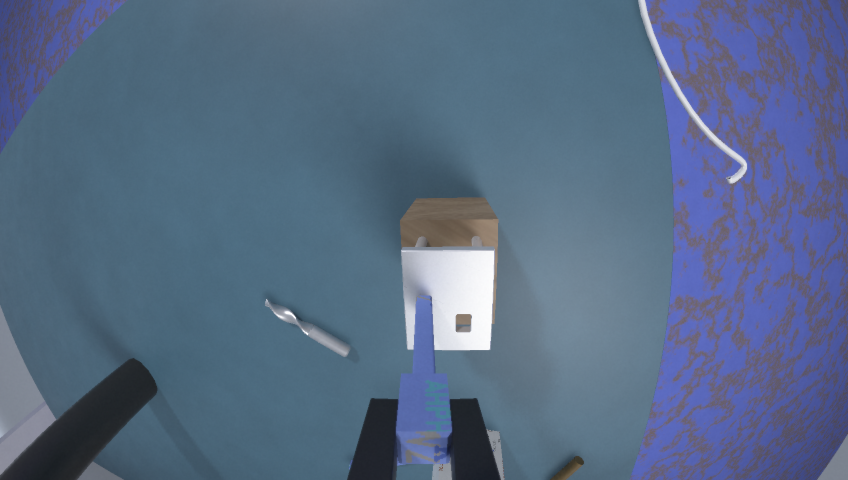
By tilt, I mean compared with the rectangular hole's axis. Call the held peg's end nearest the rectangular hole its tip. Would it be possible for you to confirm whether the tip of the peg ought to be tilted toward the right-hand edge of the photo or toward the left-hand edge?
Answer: It ought to be tilted toward the right-hand edge.
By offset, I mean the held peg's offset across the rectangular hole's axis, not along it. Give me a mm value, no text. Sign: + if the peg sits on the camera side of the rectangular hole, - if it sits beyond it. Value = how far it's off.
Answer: 8.3
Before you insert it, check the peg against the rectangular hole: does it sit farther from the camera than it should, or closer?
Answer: Closer
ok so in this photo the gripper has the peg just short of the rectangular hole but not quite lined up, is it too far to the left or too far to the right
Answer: too far to the left
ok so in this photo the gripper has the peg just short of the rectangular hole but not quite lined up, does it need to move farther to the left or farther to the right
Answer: farther to the right
